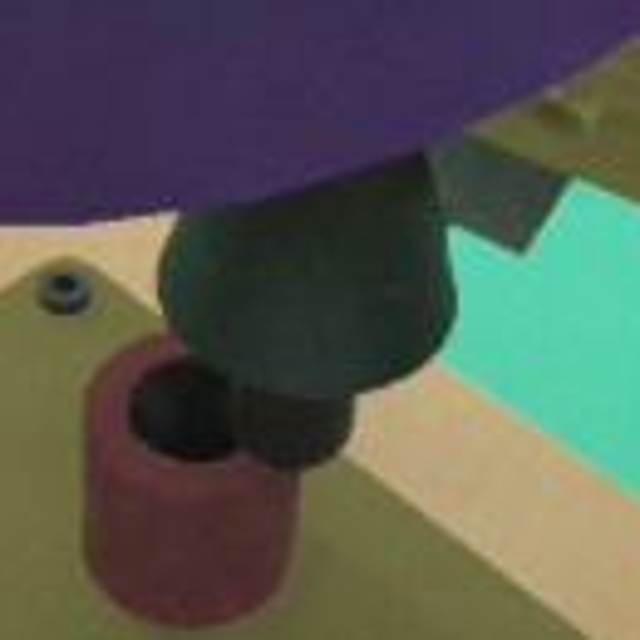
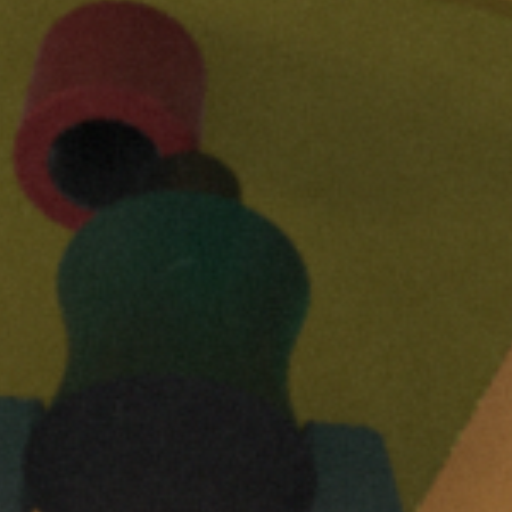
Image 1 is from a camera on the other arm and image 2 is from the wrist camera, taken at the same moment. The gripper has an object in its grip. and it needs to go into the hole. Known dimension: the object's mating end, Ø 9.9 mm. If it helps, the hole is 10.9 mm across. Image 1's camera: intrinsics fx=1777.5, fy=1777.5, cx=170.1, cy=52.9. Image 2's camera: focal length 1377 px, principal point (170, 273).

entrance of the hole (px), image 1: (195, 407)
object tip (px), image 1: (289, 428)
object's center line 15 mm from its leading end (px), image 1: (305, 290)
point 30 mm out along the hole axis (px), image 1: (213, 122)
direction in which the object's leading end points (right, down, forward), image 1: [-0.04, 0.80, 0.60]
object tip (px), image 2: (190, 187)
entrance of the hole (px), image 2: (105, 167)
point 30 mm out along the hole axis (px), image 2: (70, 381)
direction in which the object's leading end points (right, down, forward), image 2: [0.06, -0.64, 0.77]
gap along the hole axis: 2.8 mm
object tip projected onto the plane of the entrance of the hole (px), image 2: (192, 170)
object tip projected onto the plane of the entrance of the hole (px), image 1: (286, 451)

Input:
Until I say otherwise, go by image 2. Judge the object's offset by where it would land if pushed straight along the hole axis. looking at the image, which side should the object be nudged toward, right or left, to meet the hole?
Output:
left

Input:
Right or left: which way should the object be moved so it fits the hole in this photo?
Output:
left

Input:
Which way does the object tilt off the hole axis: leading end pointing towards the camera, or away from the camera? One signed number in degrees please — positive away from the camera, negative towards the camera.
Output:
+0.1
